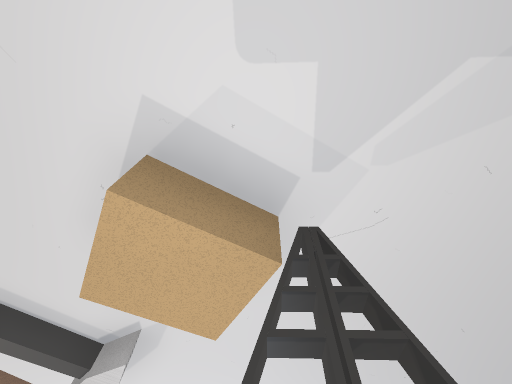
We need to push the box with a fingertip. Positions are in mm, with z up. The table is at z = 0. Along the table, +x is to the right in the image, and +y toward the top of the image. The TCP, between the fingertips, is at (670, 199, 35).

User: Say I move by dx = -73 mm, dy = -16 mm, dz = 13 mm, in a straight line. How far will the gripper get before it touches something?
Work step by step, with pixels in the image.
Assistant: Path of the gripper's tip: (307, 235) to (161, 274)
Height above the table: 35 mm to 47 mm
After 16 mm, a finger hits the box at (264, 257).
Answer: About 16 mm

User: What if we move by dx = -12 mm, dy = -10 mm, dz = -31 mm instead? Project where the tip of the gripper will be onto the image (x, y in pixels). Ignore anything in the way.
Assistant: (279, 214)
